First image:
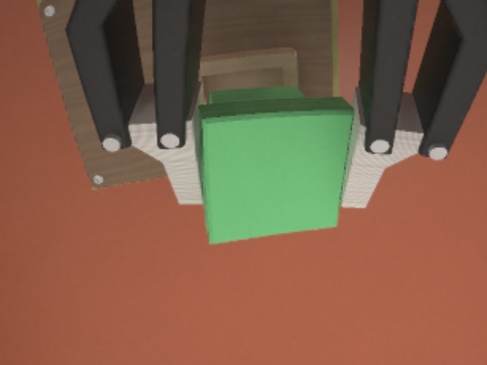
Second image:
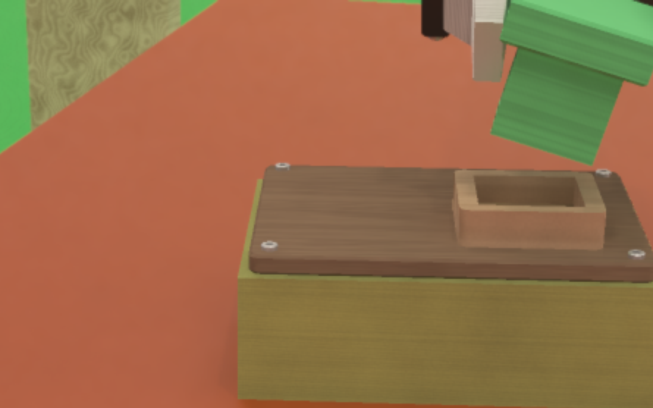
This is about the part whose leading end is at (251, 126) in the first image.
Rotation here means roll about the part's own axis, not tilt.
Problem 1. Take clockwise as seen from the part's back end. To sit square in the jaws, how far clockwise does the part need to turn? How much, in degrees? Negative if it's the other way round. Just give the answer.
0

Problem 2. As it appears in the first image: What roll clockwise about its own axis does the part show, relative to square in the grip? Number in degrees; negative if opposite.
0
